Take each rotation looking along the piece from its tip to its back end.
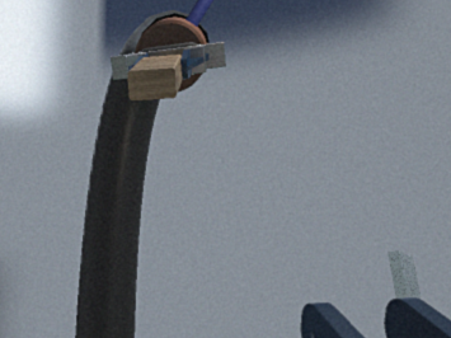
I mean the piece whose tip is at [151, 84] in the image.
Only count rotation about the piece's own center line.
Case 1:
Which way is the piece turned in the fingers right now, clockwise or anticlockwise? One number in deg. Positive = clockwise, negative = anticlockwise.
3

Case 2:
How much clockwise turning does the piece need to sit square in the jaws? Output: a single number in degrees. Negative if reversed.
-3
